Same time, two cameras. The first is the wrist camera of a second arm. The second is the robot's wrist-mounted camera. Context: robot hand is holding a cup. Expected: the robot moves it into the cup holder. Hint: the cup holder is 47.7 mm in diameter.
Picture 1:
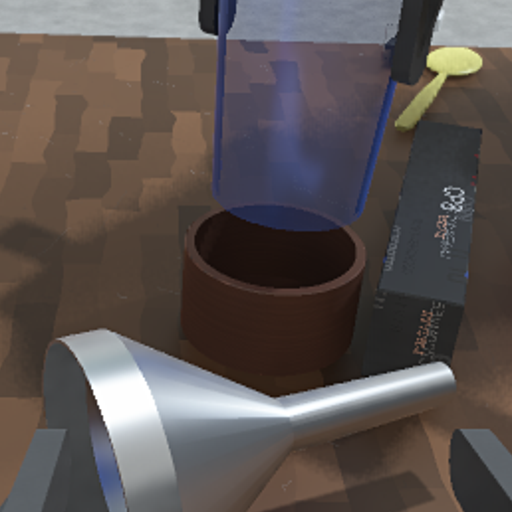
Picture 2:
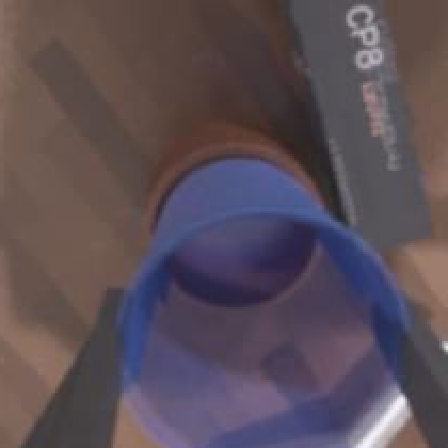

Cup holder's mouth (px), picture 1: (275, 243)
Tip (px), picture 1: (287, 196)
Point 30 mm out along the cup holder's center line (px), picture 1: (285, 151)
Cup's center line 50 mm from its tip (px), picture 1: (313, 24)
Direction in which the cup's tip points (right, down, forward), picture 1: [-0.08, 0.86, 0.50]
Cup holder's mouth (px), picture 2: (234, 233)
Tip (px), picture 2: (238, 238)
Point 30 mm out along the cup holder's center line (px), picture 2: (241, 277)
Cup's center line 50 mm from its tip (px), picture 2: (254, 314)
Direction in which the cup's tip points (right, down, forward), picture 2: [0.00, -0.22, 0.98]
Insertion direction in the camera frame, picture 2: [0.00, -0.29, 0.96]
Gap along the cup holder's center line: 14.2 mm
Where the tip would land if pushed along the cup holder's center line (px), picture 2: (235, 220)
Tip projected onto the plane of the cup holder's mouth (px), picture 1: (282, 238)
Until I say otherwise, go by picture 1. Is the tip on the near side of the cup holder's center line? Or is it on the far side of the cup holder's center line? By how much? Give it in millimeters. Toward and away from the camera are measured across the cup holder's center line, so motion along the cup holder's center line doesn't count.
Far side, 3.6 mm
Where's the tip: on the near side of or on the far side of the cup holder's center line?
Far side
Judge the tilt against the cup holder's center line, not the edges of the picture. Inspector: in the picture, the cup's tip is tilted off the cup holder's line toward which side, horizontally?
Left
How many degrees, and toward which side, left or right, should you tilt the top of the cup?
2 degrees, left
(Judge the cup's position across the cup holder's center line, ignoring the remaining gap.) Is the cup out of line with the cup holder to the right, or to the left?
right
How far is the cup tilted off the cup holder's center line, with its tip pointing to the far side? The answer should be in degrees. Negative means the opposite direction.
-3
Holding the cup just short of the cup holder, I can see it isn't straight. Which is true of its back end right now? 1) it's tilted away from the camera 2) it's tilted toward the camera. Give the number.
1
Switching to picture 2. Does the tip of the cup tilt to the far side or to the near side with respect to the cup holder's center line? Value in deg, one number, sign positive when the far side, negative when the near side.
+4
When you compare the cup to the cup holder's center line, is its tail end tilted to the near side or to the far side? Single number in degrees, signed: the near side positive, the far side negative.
+4
